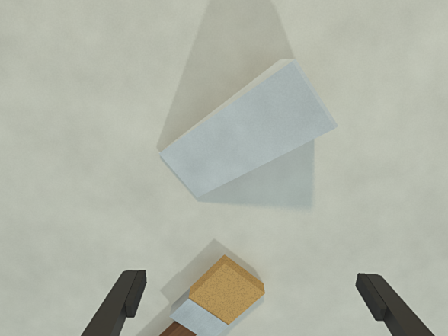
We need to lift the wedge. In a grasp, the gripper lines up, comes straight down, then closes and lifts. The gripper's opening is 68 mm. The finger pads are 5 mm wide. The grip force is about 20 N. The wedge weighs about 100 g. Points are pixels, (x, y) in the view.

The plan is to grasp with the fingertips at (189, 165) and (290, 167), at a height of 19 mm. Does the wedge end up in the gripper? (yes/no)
no
